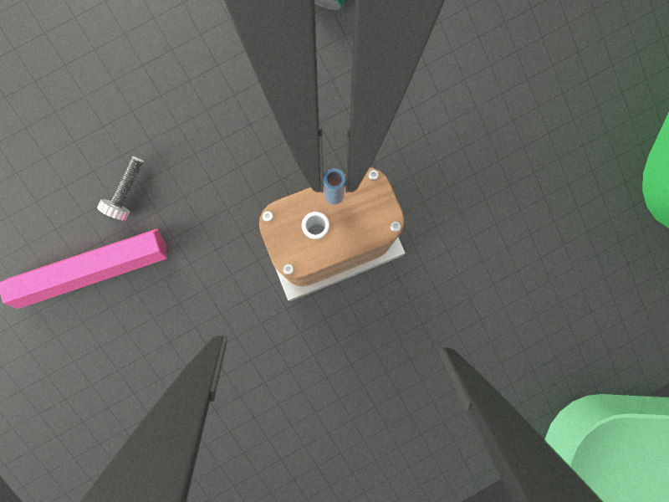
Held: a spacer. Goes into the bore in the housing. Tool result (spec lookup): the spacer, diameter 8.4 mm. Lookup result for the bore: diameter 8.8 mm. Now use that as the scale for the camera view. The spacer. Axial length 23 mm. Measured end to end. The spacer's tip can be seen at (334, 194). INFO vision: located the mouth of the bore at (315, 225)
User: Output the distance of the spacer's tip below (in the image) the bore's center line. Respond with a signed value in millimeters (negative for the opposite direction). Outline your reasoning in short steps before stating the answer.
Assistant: Leading end at (334, 194), bore at (315, 225)
Gap along the axis ≈ 8.0 mm
Pushed straight in, it lands at (334, 199)
Its miss has a component of 25.2 px toward the top of the picture
Scale that way ≈ 2.25 px/mm
Offset = 25.2 / 2.25 = 11.2 mm
=> -11.2
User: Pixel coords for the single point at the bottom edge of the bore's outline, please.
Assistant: (315, 235)
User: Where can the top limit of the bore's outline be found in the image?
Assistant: (315, 215)
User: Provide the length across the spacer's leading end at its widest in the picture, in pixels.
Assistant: 20
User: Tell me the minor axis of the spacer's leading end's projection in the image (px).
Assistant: 19
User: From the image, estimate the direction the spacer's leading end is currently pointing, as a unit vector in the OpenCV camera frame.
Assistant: [0.00, 0.15, 0.99]
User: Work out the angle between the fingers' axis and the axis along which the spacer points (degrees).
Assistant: 25
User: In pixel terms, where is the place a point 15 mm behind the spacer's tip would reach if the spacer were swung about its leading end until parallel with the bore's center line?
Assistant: (334, 184)
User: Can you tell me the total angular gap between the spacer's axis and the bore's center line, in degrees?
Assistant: 0
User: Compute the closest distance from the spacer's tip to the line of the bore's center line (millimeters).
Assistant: 13.9
